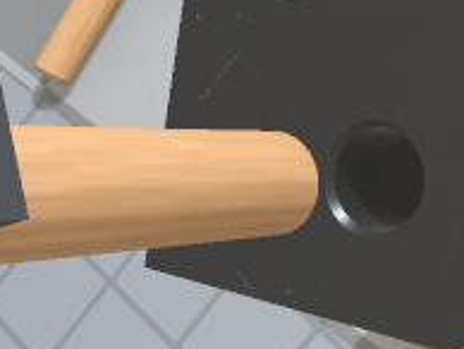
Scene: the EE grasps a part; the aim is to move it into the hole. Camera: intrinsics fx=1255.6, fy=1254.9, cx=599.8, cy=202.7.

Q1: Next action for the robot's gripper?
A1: It's lined up and straight, so push it straight in.
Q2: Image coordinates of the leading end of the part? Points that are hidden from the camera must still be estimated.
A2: [280, 183]
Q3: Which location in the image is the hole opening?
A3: [374, 179]
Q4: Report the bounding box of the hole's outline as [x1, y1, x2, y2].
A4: [330, 127, 421, 231]
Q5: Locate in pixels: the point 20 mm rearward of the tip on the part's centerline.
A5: [138, 188]
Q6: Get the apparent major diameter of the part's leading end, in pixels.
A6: 81
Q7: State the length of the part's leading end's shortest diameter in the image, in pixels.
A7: 68
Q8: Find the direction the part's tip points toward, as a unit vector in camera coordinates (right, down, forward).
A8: [0.35, -0.04, 0.93]
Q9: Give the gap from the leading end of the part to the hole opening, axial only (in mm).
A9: 17.8
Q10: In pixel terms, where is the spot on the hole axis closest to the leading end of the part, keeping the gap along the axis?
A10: [280, 183]
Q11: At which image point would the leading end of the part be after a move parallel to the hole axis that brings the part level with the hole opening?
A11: [374, 179]
